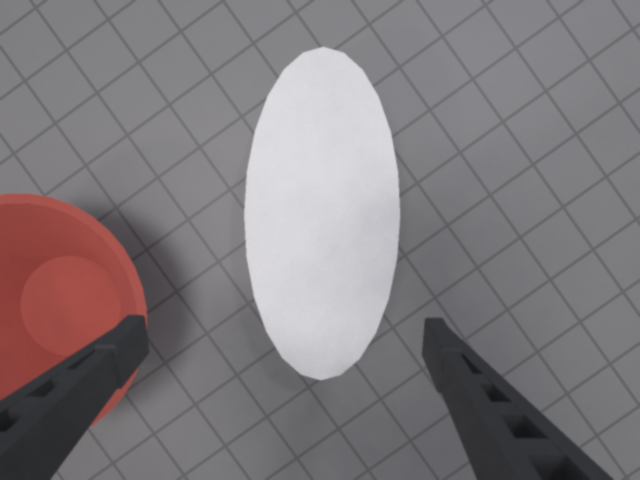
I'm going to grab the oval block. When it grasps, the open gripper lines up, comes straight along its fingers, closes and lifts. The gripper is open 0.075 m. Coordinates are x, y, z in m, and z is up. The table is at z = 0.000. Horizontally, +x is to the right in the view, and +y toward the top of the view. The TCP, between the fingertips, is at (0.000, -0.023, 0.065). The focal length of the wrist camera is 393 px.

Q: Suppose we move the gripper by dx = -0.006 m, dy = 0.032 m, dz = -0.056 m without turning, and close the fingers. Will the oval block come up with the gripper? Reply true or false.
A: false
